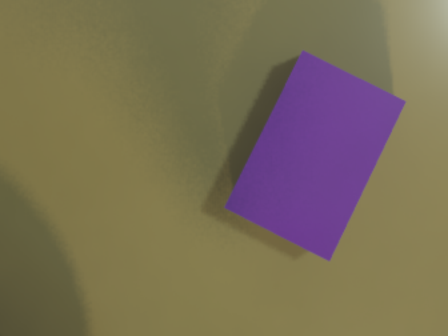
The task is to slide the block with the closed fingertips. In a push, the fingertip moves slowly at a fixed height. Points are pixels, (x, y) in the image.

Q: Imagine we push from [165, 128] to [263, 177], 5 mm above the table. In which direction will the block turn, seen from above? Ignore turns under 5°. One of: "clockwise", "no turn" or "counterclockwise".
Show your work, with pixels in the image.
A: In the image, it goes mostly right.
The center of mass is at [315, 149].
The push's line passes below the center of mass.
Pushing right, below the center of mass, turns it counterclockwise.
Answer: counterclockwise
